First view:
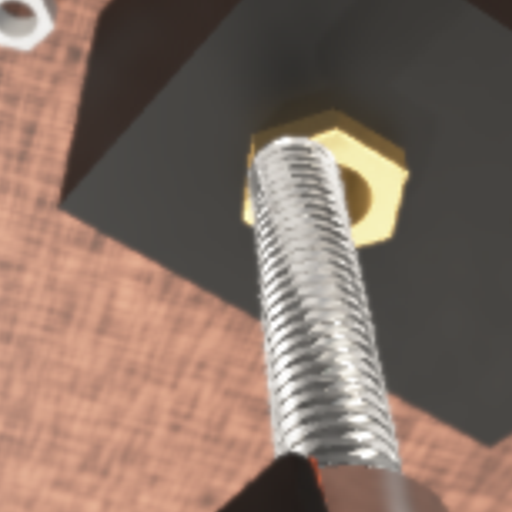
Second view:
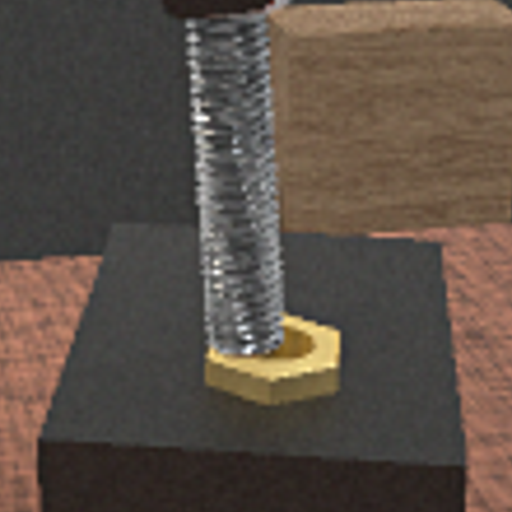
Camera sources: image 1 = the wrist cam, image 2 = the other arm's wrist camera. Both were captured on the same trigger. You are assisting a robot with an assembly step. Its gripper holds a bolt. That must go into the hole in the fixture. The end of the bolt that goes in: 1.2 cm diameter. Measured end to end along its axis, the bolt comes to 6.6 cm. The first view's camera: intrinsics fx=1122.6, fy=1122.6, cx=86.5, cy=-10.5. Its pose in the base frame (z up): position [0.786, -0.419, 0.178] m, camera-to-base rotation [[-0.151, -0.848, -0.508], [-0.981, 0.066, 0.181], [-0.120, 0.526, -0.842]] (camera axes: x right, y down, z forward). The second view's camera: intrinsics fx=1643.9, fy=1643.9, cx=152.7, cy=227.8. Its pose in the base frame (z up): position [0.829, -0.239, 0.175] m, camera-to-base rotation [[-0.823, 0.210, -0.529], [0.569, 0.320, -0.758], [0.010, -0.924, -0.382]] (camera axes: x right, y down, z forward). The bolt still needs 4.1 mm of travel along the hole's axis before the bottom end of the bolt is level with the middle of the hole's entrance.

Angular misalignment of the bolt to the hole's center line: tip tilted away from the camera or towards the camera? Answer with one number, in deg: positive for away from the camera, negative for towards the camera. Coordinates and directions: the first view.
+3
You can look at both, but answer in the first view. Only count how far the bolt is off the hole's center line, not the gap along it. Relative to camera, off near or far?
Near
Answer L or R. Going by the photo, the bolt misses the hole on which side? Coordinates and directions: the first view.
L
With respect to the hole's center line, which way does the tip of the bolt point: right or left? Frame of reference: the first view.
Left
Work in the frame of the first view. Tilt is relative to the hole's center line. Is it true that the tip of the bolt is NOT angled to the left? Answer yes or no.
no
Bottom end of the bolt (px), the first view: x=293, y=171
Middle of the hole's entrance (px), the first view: x=323, y=198
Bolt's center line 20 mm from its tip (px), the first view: x=309, y=276
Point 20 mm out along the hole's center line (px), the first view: x=333, y=309
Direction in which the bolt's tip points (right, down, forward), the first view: [0.07, -0.47, 0.88]
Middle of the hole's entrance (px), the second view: x=273, y=342
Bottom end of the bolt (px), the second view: x=246, y=341
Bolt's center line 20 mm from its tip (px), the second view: x=239, y=221
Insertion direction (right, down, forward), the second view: [-0.01, 0.92, 0.38]
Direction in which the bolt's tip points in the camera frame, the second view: [0.07, 0.93, 0.37]
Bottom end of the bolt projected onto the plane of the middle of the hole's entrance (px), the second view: x=245, y=365
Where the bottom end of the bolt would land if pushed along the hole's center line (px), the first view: x=292, y=151
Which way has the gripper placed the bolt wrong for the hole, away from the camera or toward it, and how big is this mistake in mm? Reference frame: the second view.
Toward the camera, 8 mm.
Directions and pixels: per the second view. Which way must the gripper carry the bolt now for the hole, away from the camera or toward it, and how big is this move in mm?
Away from the camera, 8 mm.
